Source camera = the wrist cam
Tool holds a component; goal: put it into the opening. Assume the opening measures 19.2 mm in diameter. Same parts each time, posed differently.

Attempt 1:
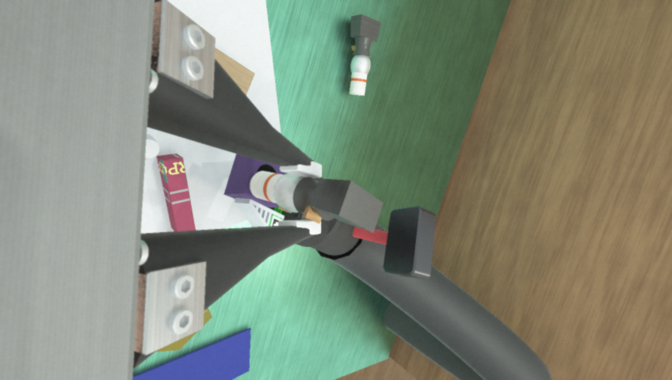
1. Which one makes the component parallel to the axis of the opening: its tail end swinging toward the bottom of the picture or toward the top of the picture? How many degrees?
up, 11°

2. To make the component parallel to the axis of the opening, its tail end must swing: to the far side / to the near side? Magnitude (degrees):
far side, 3°

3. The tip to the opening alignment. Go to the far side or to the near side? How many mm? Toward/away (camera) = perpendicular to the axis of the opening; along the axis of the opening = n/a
far side, 13.1 mm

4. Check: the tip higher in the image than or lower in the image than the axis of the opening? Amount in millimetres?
lower, 4.5 mm

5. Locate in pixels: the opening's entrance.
(267, 177)

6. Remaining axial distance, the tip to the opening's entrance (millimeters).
8.8 mm

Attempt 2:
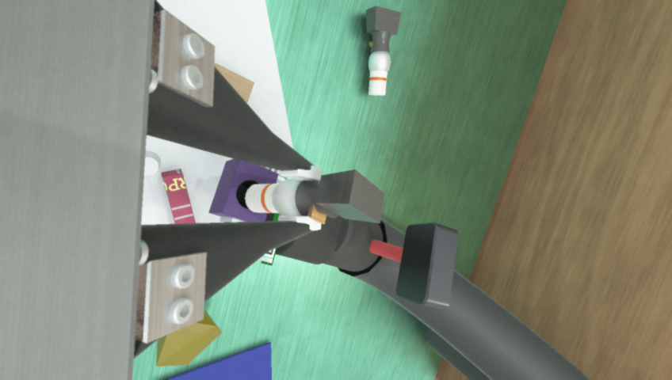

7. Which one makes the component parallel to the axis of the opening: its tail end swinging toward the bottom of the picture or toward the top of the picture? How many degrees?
up, 3°

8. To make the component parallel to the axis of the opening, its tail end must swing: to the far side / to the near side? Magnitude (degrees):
near side, 15°

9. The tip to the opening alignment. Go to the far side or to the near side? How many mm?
near side, 1.7 mm

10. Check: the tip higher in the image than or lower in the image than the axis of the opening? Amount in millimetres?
lower, 2.8 mm

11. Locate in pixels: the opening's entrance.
(250, 194)

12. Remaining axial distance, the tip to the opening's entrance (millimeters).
4.6 mm

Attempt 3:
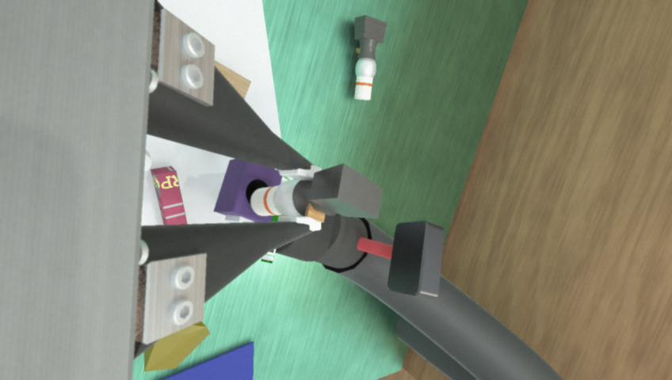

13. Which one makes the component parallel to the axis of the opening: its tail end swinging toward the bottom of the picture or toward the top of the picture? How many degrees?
down, 2°

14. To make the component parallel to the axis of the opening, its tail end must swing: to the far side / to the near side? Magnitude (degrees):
0°

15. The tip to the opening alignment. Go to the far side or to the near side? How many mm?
near side, 0.9 mm

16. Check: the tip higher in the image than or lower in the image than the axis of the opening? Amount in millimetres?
lower, 6.0 mm

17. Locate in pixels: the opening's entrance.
(258, 193)

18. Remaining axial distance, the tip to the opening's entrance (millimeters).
2.5 mm

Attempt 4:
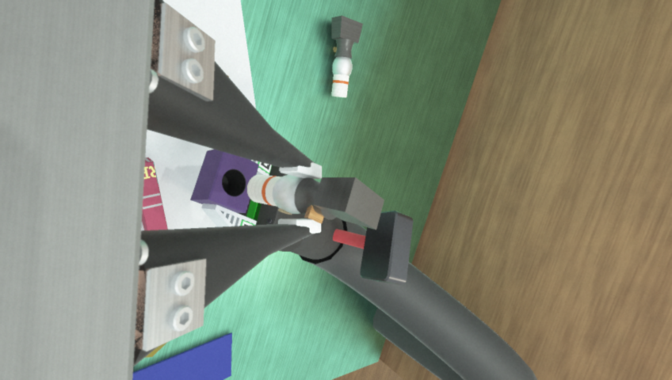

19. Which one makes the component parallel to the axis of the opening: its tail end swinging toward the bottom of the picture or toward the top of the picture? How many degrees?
up, 9°

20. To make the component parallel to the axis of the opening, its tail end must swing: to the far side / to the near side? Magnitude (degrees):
near side, 1°

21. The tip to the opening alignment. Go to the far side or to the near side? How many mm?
near side, 1.8 mm

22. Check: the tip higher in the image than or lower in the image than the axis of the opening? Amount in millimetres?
lower, 5.0 mm

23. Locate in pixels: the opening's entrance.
(234, 182)

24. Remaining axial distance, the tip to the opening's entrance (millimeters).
23.7 mm

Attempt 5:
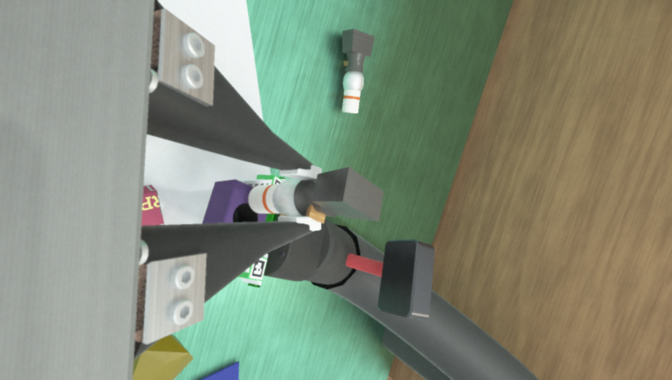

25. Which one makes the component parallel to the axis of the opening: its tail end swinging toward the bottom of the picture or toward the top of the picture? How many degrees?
up, 1°

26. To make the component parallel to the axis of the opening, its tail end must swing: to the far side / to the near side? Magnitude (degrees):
0°

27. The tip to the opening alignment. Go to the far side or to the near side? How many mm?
near side, 9.2 mm

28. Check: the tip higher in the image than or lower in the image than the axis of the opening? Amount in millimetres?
higher, 12.2 mm

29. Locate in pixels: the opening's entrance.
(245, 218)

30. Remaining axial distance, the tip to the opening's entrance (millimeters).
2.2 mm

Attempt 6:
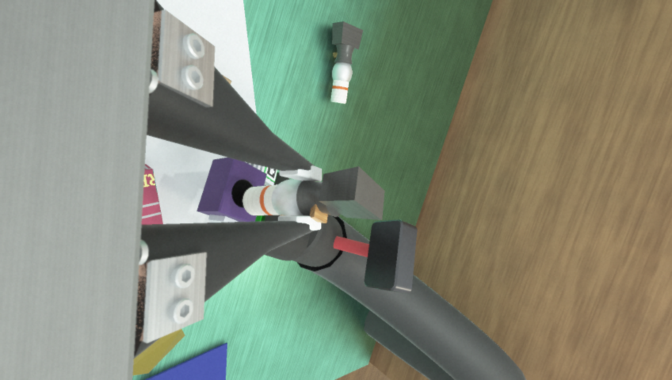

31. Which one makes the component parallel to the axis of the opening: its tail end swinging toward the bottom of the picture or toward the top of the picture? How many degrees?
down, 1°

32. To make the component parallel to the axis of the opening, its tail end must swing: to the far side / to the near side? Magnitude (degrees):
near side, 4°

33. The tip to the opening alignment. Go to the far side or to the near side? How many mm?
far side, 2.9 mm

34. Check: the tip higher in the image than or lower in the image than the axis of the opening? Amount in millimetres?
lower, 5.3 mm

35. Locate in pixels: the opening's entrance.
(243, 193)

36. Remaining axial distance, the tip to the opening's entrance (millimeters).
13.2 mm

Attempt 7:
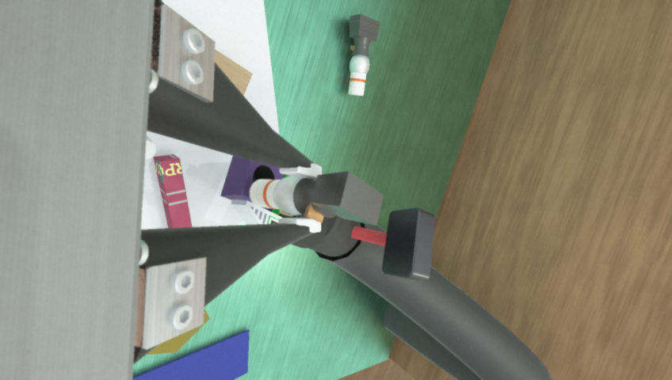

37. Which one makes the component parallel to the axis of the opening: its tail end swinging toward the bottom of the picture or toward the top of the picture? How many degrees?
up, 4°

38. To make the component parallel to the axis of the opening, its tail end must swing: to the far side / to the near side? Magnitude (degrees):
far side, 2°

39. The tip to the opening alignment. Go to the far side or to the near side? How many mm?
far side, 10.6 mm

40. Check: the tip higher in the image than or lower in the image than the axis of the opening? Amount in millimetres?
lower, 9.7 mm

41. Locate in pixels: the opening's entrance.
(264, 178)

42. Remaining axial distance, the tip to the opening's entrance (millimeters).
8.1 mm

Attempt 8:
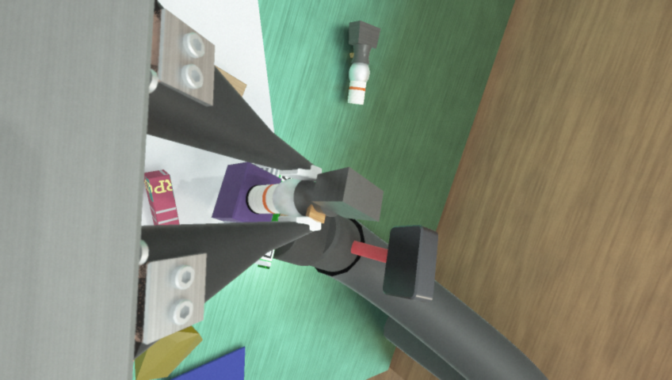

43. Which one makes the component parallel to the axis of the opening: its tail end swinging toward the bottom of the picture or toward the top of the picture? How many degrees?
0°

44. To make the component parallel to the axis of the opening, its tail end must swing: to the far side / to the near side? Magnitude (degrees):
0°

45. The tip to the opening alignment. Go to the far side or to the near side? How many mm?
0.0 mm

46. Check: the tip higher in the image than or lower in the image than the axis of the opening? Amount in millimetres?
0.0 mm

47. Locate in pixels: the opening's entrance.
(257, 199)

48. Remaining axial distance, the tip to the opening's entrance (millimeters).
1.6 mm
